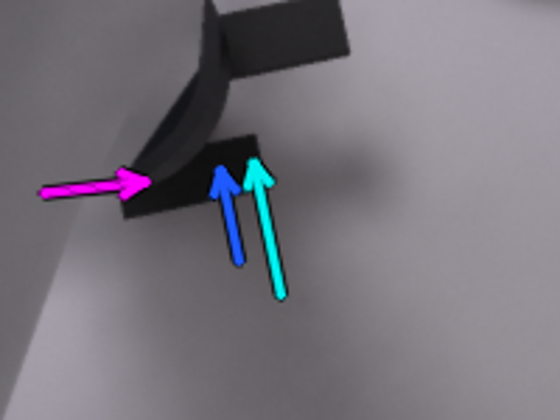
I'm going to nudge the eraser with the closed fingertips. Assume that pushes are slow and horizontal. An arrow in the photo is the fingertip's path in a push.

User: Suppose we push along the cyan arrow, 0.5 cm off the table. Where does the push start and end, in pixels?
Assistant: From [281, 295] to [253, 163]

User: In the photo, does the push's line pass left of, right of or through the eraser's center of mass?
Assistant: Right of it

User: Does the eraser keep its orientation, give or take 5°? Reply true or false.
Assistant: false
